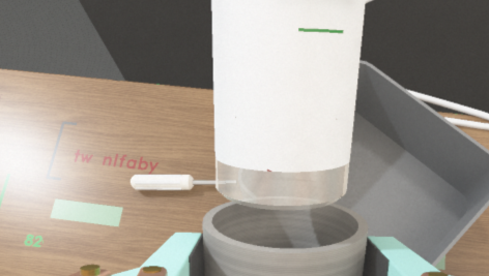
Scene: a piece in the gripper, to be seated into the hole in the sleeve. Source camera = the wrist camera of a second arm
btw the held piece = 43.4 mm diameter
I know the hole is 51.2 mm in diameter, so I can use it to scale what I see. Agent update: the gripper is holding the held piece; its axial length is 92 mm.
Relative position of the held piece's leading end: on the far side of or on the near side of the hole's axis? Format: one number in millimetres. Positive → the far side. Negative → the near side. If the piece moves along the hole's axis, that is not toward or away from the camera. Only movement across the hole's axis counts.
-2.9
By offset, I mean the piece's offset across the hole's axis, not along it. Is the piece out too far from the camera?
No
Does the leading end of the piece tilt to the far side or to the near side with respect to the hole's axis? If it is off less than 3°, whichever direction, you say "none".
none
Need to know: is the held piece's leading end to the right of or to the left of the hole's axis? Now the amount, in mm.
1.8 mm left
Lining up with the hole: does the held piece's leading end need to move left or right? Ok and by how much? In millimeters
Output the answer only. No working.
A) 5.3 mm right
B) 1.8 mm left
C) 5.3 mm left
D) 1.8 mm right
D
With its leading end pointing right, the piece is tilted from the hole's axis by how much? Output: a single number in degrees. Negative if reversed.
0.0
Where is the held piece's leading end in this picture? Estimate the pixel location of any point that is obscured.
(280, 191)
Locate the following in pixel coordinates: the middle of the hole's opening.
(284, 219)
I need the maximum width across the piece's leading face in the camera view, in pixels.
117
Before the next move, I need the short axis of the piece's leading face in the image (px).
32
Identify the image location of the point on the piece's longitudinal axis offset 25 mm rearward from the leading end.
(283, 115)
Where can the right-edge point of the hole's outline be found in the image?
(357, 222)
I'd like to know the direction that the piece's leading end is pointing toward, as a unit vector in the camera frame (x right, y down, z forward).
[-0.02, 0.92, 0.38]
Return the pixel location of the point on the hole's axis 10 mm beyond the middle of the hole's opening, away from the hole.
(285, 192)
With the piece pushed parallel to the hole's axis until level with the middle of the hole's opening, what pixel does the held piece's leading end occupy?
(279, 222)
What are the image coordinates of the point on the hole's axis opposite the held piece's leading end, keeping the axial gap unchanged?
(285, 189)
